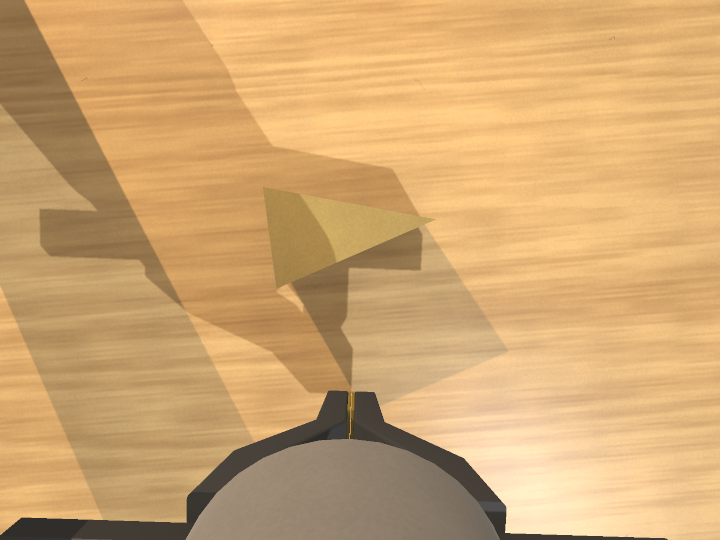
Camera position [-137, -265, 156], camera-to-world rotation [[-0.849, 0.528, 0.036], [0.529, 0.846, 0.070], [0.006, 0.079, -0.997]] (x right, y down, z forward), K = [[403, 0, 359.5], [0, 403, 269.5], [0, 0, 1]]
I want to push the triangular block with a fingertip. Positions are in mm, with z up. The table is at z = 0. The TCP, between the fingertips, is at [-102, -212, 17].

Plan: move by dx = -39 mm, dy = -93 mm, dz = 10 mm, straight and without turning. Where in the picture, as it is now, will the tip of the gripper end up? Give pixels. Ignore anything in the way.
[299, 123]

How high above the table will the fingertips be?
26 mm

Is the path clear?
No
